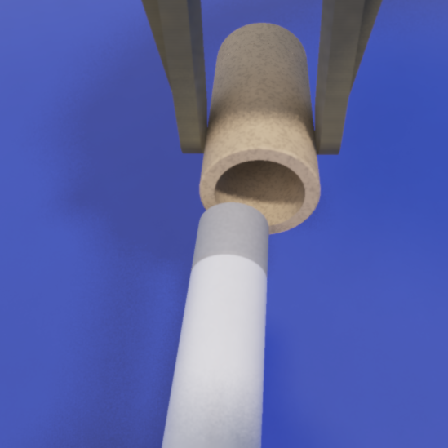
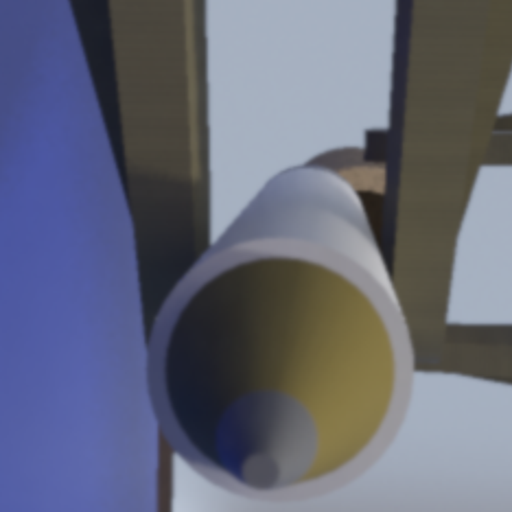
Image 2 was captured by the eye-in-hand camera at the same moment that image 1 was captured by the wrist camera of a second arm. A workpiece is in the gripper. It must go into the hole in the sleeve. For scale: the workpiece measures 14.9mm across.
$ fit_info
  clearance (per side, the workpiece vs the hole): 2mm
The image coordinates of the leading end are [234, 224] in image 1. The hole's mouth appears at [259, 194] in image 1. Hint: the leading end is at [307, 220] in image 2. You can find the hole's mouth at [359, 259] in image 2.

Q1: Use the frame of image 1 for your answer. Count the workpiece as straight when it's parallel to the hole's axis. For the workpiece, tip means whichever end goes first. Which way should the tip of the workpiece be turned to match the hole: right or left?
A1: Left
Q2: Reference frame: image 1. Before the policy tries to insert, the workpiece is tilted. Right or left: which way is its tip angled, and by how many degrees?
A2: Right, 2 degrees
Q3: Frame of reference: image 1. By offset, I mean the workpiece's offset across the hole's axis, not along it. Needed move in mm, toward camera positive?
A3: 7 mm
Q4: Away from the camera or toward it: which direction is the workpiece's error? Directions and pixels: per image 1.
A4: Away from the camera.
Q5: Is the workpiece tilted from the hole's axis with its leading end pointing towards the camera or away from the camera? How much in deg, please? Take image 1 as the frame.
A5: towards, 1°
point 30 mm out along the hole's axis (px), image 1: [257, 317]
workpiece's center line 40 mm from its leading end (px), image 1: [215, 406]
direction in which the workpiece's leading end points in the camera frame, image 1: [0.06, -0.64, 0.77]
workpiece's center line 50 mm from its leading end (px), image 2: [301, 253]
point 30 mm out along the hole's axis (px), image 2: [366, 290]
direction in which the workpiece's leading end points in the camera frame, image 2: [0.04, -0.16, 0.99]
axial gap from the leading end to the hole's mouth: 2 mm
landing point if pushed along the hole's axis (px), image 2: [307, 219]
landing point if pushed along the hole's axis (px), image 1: [234, 218]
